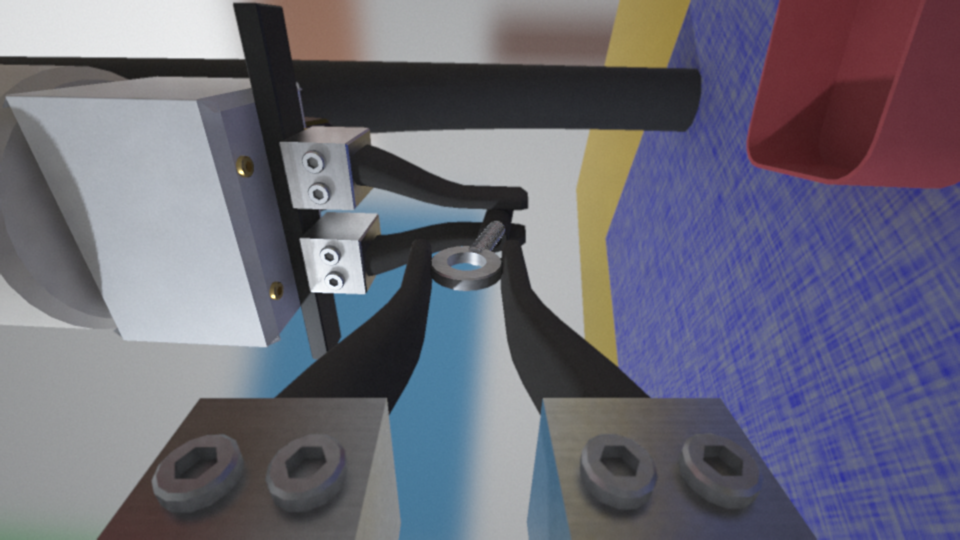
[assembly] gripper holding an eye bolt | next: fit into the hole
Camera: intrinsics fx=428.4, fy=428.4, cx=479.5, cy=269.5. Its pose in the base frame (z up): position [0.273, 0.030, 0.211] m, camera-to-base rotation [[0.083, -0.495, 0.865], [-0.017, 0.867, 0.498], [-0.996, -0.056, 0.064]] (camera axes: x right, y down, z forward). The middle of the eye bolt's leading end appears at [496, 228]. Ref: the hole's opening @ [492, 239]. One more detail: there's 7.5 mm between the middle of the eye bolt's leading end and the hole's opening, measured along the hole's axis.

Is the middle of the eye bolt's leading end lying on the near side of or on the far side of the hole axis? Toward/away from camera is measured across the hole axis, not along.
Near side

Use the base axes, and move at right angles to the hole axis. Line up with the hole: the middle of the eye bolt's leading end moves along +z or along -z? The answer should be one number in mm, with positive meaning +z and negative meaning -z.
2

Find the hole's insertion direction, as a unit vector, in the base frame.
[1.00, 0.02, -0.06]

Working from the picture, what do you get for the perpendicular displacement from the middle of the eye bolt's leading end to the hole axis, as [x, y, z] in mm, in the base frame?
[0.0, 6.3, 1.6]

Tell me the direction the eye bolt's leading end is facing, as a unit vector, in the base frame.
[0.97, 0.02, -0.25]

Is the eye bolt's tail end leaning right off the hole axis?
No

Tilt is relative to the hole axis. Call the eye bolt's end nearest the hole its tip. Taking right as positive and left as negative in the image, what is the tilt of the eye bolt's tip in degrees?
11°
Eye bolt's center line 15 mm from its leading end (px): [474, 256]
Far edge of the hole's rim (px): [490, 247]
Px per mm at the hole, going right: 4.0
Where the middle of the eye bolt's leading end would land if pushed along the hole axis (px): [500, 216]
